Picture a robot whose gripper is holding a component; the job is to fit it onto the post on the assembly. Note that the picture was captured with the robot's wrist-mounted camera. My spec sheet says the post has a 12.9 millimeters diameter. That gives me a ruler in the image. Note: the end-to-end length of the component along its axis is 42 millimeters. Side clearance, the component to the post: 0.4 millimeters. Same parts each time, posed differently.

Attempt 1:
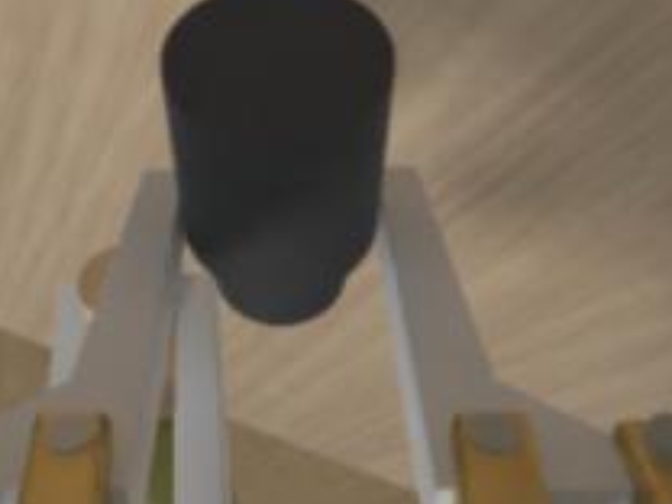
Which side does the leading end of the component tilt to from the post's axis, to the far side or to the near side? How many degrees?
far side, 1°
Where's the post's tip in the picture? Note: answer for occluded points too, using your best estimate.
[121, 280]
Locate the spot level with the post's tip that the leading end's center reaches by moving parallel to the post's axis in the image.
[280, 271]
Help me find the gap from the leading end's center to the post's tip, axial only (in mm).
0.5 mm

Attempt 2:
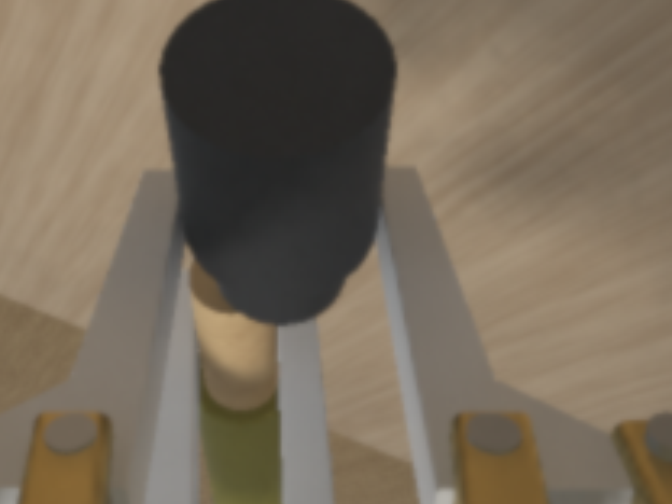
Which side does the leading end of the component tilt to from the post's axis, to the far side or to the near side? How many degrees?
0°
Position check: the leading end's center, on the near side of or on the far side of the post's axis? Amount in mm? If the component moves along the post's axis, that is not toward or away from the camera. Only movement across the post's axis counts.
near side, 0.3 mm
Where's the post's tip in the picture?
[232, 275]
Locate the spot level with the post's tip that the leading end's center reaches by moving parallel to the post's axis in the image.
[280, 274]
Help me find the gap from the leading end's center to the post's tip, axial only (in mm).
1.9 mm
